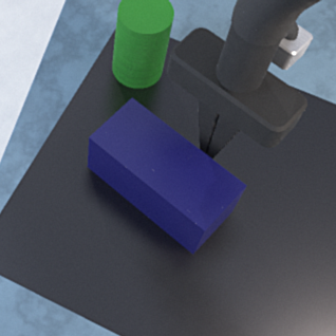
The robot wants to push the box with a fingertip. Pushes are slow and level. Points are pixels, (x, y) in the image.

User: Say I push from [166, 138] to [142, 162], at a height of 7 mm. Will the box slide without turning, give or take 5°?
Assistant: No
